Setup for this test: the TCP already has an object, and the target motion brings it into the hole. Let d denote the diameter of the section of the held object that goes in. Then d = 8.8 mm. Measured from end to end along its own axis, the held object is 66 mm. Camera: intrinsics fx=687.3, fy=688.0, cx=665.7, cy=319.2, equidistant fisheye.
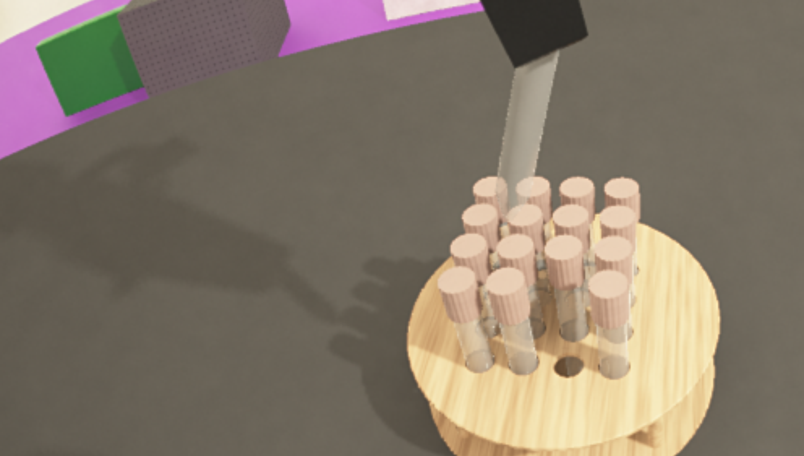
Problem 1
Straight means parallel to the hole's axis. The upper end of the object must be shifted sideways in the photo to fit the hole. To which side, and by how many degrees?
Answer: Left, 16°
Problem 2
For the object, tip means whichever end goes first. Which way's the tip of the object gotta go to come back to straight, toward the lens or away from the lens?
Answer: Away
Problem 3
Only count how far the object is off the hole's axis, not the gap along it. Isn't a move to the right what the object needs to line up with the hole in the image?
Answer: Yes
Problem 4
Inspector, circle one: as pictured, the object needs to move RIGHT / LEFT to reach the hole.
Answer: Right
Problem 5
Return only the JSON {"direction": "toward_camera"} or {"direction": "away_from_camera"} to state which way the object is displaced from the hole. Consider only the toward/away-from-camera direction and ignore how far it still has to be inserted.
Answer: {"direction": "away_from_camera"}
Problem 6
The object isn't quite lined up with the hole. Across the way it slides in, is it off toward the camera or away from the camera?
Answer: away
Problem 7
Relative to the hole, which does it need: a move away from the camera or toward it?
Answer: toward
